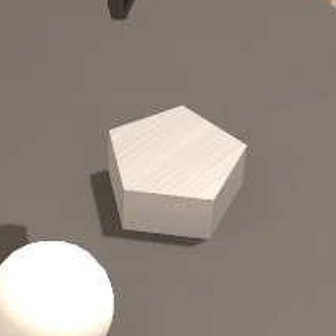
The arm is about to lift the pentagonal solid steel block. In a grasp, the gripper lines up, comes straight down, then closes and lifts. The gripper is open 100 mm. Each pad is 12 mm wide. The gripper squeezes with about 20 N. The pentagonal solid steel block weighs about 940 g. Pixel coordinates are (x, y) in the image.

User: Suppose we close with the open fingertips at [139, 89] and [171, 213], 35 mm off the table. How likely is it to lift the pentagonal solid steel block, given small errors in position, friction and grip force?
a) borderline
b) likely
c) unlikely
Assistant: c
